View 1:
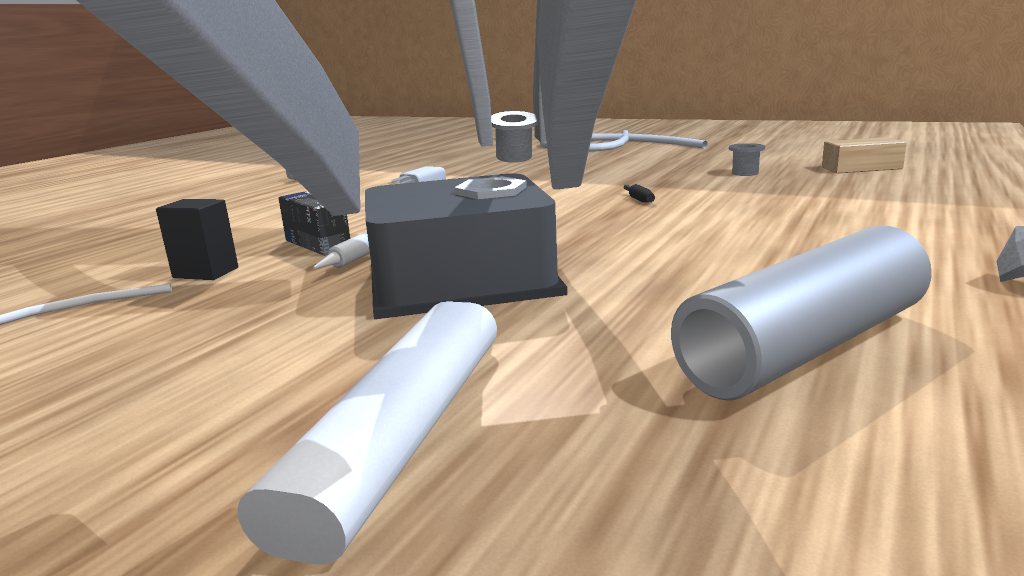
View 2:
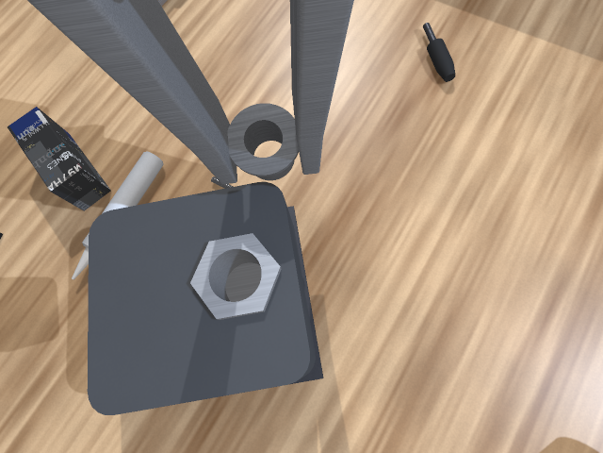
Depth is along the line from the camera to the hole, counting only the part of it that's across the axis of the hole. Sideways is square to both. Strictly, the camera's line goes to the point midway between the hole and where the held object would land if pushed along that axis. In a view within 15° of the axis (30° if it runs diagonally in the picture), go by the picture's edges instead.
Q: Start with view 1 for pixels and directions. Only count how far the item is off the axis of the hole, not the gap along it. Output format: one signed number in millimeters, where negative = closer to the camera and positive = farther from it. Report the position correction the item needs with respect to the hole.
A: -42.7
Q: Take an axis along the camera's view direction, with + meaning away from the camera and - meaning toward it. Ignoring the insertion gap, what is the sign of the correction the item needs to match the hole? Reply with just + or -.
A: -
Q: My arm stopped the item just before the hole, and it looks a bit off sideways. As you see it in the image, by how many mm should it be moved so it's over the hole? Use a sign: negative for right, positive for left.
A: +11.6 mm
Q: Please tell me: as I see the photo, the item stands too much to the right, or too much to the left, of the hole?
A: Too much to the right
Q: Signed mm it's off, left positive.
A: -11.6 mm
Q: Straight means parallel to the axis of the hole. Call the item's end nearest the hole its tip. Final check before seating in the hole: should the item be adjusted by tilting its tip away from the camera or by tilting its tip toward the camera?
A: It should be adjusted by tilting its tip 10° toward the camera.
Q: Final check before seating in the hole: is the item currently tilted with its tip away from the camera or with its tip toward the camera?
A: It is tilted with its tip 10° away from the camera.
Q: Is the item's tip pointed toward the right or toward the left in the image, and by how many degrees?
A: Toward the left, 2°
